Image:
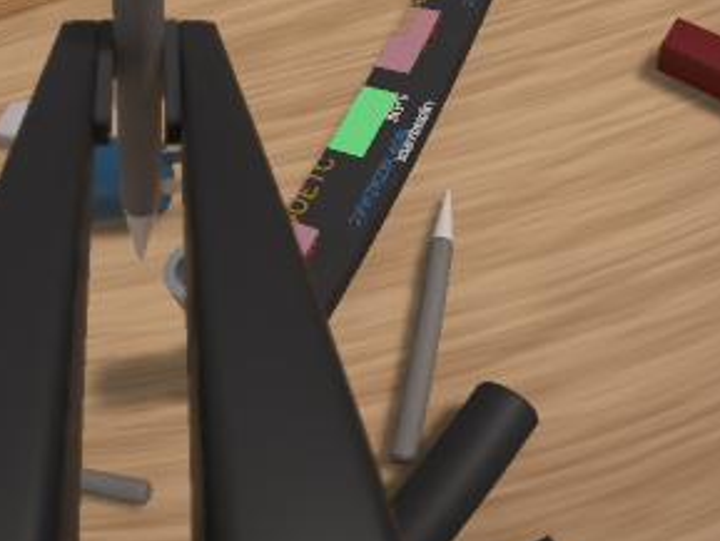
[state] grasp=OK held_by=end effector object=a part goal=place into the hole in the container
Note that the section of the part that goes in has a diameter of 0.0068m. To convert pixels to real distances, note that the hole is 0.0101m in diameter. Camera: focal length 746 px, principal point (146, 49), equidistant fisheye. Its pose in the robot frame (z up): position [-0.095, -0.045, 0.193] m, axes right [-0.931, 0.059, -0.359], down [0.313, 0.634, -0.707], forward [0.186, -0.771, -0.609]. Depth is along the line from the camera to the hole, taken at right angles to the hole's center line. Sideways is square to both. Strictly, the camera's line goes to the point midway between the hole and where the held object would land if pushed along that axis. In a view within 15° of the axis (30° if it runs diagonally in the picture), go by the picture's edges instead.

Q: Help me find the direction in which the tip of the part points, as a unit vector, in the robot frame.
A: [0.36, -0.03, -0.93]
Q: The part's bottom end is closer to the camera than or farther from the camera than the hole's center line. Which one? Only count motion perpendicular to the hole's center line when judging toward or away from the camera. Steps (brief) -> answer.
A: Tip at (140, 256), hole at (195, 268)
Gap along the axis ≈ 19.5 mm
Pushed straight in, it lands at (172, 300)
Its miss has a component of 14.3 px closer to the camera
Scale that way ≈ 3.57 px/mm
Offset = 14.3 / 3.57 = 4.0 mm
=> Closer
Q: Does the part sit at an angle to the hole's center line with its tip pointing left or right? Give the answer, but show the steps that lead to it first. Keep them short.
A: Tip at (140, 256)
50 mm back along its center line: (139, 79)
If it were straight, that would be at (26, 91)
The difference has a component of 100.7 px right
At about 6.37 px/mm, that's 100.7 / 6.37 = 15.8 mm
Its top leans asin(15.8 / 50) = 18° that way, so its tip points left
=> Left
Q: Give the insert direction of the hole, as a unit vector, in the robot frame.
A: [0.00, 0.00, -1.00]
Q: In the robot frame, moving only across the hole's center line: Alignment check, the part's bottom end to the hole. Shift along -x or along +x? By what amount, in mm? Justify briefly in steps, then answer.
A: Move right ≈ 8.3 mm, along [-0.92, -0.39, 0.00]
Move farther from the camera ≈ 4.0 mm, along [0.39, -0.92, 0.00]
x: 8.3 × -0.92 + 4.0 × 0.39 = -6.1 mm
=> -x, 6.1 mm
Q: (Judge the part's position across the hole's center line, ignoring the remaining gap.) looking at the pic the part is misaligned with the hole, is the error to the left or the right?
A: to the left
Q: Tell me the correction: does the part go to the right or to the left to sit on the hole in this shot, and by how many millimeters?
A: To the right, 8.3 millimeters
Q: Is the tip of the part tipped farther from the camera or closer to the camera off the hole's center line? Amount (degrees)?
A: Farther, 10 deg
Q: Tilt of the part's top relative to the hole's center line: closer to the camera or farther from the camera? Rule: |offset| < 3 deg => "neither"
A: Closer
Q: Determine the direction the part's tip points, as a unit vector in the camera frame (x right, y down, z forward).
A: [0.00, 0.75, 0.66]
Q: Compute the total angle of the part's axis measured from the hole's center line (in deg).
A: 21 deg
